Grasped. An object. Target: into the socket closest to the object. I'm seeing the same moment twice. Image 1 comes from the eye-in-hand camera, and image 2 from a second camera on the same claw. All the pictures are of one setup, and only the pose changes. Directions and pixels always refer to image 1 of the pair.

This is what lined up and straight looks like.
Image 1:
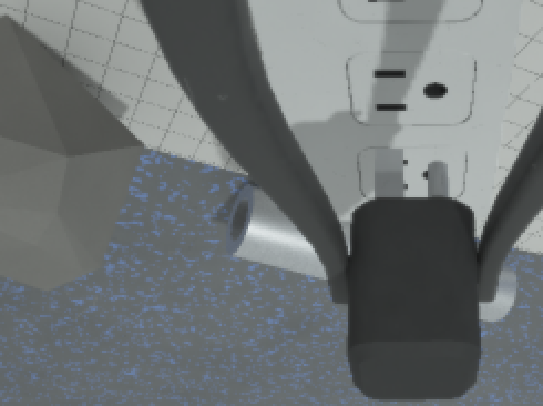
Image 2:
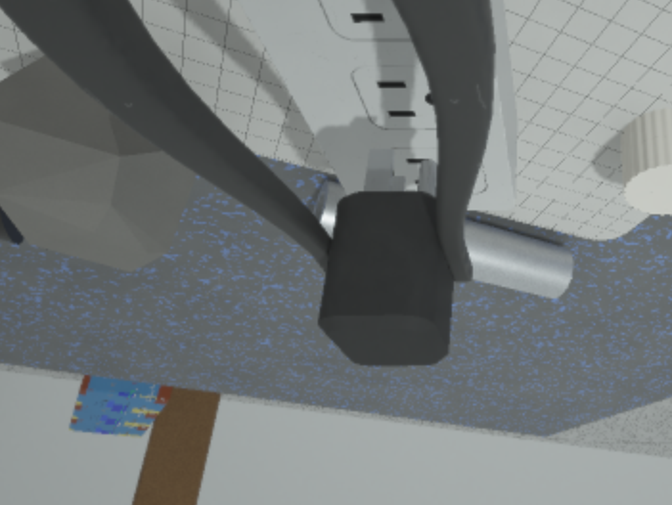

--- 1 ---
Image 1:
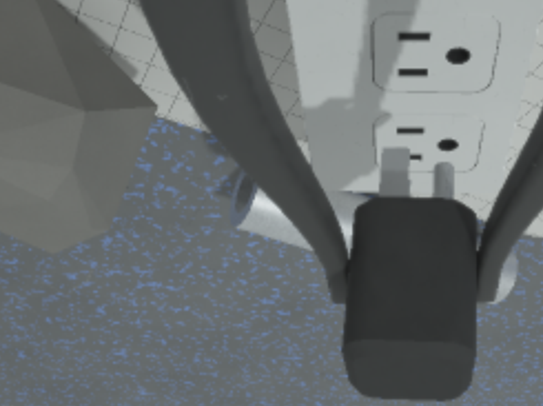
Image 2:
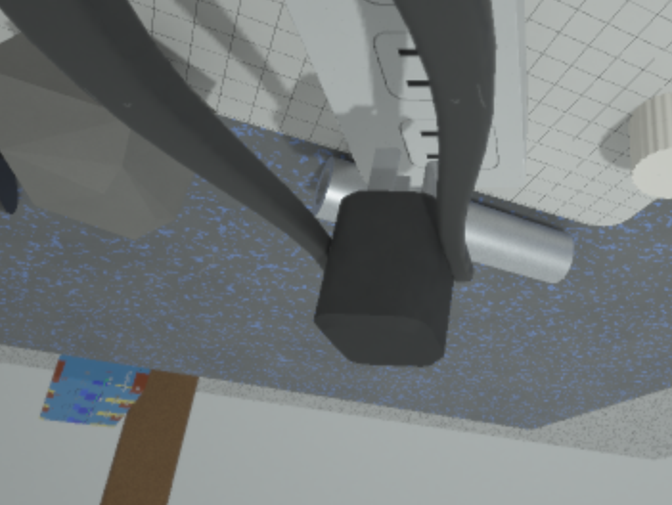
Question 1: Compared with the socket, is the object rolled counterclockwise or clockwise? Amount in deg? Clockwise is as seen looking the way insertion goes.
2 degrees counterclockwise
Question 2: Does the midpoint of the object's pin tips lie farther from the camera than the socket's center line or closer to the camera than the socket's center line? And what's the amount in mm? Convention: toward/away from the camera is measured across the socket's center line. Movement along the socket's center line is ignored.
4 mm farther
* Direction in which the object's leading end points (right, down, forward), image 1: [0.04, -0.89, 0.45]

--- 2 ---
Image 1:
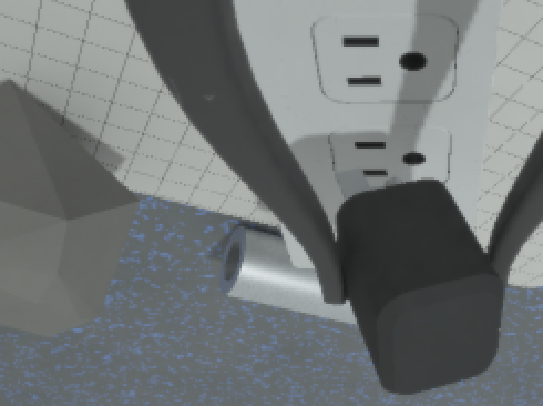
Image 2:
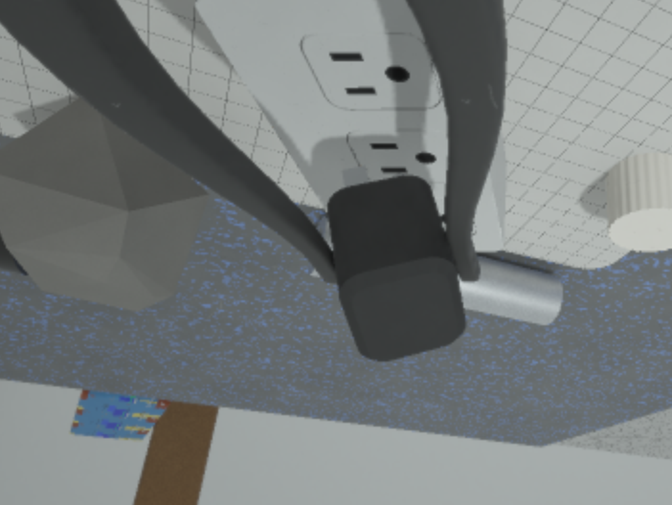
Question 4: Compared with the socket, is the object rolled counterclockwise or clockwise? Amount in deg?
3 degrees clockwise
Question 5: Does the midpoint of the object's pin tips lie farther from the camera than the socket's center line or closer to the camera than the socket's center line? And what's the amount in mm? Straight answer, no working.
8 mm closer
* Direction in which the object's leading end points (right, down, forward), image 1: [-0.33, -0.67, 0.67]

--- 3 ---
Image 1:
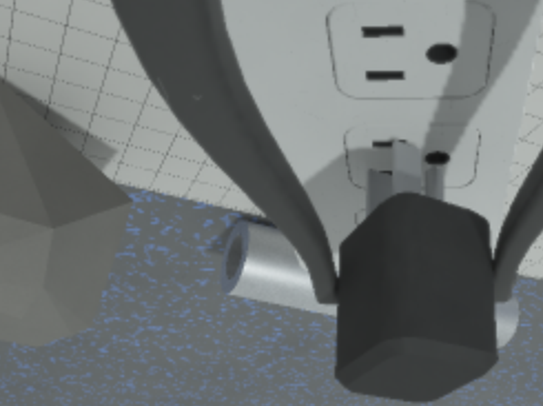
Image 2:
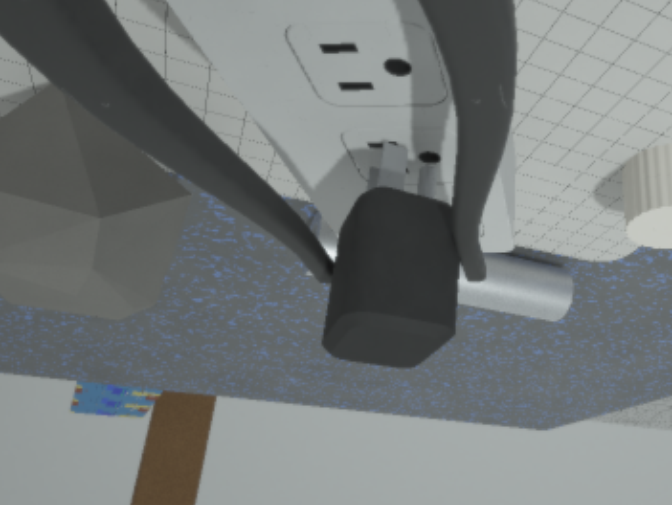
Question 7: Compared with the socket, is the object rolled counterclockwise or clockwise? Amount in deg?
30 degrees clockwise
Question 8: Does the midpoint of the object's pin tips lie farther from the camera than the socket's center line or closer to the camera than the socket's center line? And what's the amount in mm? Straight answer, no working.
0 mm
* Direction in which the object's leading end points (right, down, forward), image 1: [-0.01, -0.89, 0.45]
